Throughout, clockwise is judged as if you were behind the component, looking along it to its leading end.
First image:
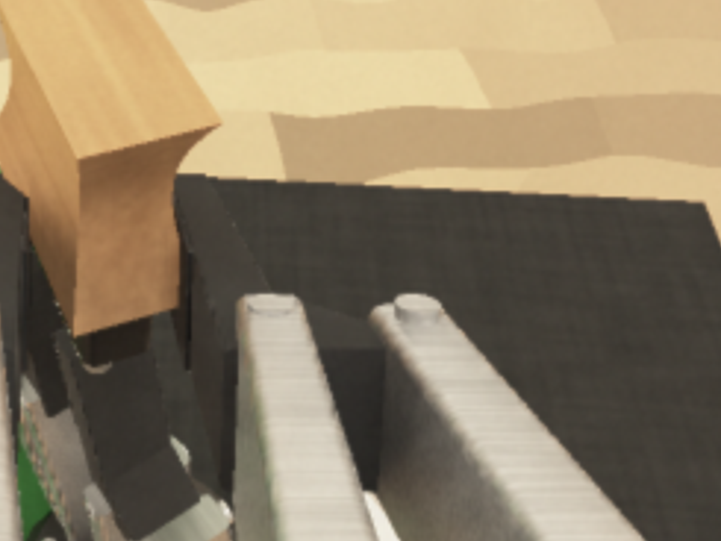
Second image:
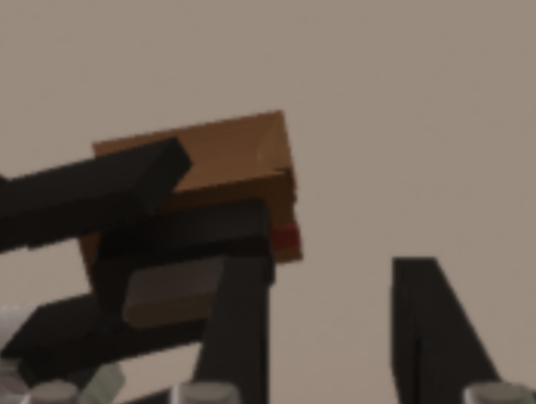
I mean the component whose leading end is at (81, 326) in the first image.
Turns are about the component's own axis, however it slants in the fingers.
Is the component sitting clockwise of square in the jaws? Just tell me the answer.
No
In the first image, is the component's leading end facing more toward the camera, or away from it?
Away
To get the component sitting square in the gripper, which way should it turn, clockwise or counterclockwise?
Clockwise
